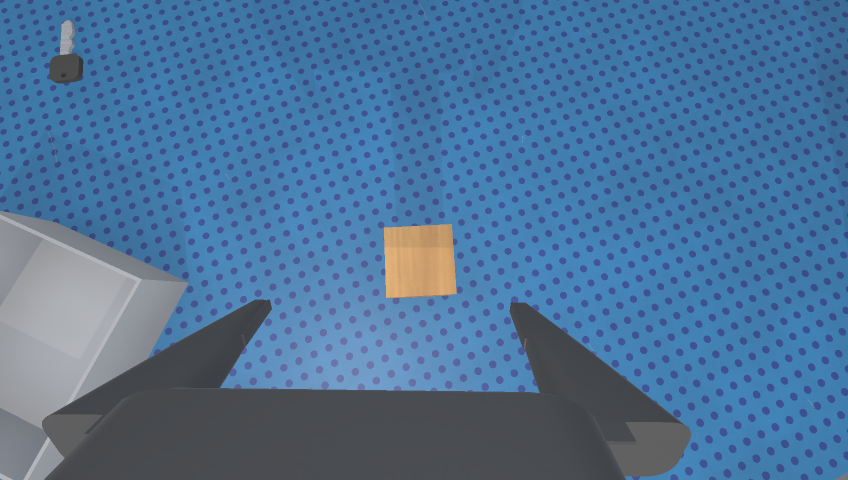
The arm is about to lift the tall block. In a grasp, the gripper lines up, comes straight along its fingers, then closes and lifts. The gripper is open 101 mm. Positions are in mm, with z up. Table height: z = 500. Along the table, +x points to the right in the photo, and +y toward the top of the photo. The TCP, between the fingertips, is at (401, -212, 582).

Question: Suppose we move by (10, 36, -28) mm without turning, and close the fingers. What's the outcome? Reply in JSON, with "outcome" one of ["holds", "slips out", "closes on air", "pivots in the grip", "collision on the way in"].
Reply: {"outcome": "holds"}

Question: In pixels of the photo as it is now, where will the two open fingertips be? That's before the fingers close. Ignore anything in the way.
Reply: (319, 232) and (512, 234)

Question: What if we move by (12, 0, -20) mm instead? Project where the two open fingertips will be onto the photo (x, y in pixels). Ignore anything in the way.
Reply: (314, 303) and (524, 305)

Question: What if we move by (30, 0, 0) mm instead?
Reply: (340, 304) and (580, 306)

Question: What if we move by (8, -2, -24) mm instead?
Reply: (308, 306) and (513, 308)

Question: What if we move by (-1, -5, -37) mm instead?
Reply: (299, 312) and (490, 314)

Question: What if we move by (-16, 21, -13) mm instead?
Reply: (254, 258) and (467, 260)

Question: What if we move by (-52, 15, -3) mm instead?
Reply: (158, 269) and (387, 272)

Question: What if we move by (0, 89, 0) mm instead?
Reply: (286, 111) and (501, 112)

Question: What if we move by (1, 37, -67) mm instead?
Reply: (324, 244) and (482, 245)
